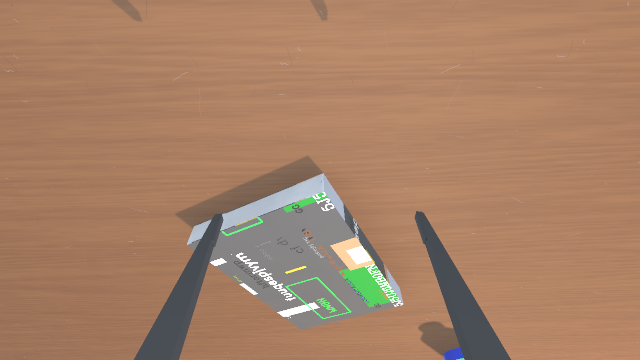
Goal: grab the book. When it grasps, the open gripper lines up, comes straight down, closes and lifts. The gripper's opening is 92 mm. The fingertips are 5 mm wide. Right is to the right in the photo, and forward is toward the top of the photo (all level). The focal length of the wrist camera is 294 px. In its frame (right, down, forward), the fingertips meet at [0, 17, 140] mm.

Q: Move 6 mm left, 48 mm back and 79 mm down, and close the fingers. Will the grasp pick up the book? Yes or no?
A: No
